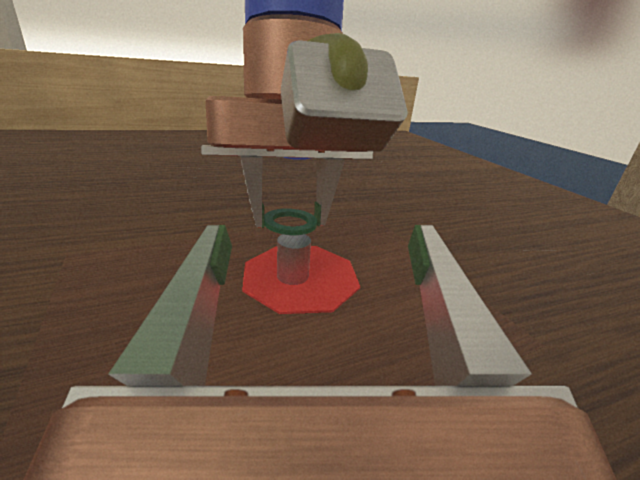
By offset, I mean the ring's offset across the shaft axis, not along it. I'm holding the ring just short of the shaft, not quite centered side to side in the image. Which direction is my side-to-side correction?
Rightward.

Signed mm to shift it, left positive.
-3.5 mm

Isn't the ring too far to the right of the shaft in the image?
No

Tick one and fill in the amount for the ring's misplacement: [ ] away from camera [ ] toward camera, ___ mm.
Away from camera, 14.6 mm

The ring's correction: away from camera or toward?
Toward the camera.
